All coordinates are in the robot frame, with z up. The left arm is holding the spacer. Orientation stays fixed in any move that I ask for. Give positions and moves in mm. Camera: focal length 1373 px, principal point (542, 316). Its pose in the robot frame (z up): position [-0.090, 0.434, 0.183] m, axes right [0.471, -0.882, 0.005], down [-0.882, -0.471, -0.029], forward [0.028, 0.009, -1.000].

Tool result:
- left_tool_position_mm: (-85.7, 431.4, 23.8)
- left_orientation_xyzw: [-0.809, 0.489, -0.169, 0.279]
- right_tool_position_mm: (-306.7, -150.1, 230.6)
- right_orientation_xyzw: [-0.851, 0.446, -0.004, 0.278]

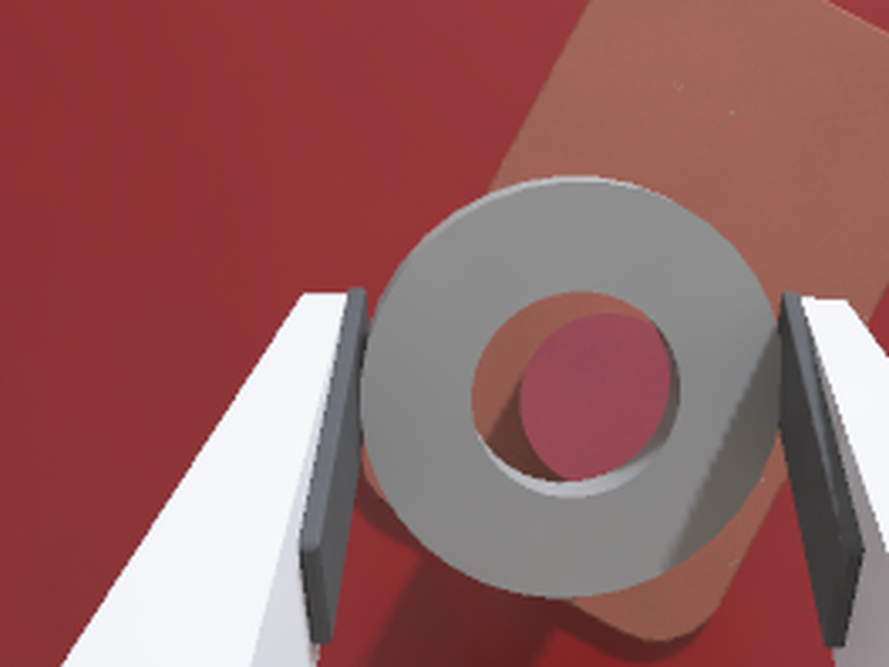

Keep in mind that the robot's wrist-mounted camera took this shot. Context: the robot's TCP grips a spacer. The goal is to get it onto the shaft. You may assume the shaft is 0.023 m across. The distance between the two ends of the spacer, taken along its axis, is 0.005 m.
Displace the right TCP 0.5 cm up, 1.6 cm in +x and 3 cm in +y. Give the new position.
(-290.7, -120.1, 235.6)

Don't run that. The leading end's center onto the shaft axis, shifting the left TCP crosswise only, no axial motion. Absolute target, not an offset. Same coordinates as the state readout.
(-85.4, 425.2, 23.8)
